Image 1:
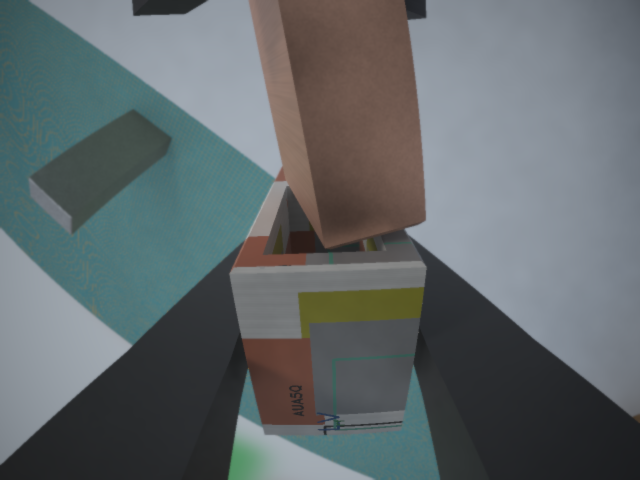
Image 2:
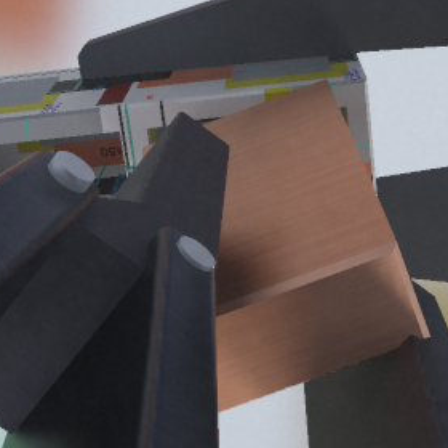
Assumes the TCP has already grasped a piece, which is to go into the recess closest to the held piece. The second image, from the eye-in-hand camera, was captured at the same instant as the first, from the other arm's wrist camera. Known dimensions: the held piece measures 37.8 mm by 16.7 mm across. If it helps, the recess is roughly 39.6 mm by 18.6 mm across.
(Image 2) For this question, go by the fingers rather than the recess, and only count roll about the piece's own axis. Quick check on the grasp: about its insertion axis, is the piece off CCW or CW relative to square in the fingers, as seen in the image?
CW

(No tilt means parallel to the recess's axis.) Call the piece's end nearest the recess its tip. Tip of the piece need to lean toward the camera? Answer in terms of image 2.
No

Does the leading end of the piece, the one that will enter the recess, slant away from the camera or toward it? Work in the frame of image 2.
toward

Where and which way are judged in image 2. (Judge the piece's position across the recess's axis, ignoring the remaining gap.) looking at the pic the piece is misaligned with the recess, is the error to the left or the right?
to the left

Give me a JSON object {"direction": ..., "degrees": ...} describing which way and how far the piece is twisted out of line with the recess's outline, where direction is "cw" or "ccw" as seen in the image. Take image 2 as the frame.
{"direction": "ccw", "degrees": 14}

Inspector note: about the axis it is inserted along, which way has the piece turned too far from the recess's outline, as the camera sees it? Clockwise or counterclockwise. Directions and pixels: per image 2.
counterclockwise

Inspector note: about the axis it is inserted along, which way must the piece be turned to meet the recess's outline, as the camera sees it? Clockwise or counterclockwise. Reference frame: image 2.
clockwise

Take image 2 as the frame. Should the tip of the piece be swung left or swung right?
It should be swung right.

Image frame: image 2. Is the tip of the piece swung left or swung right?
It's swung left.

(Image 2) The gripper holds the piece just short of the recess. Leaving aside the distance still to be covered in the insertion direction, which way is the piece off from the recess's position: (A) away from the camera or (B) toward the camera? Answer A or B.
B
